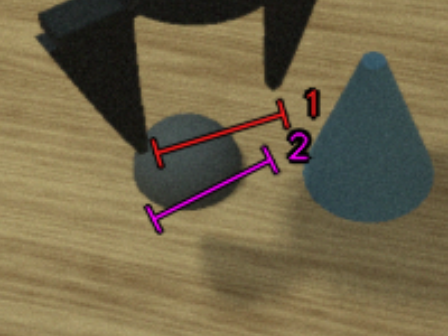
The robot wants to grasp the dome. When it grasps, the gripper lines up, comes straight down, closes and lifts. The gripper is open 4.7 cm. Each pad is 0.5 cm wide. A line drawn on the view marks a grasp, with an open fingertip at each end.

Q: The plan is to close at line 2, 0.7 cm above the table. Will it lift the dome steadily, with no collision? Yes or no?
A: No
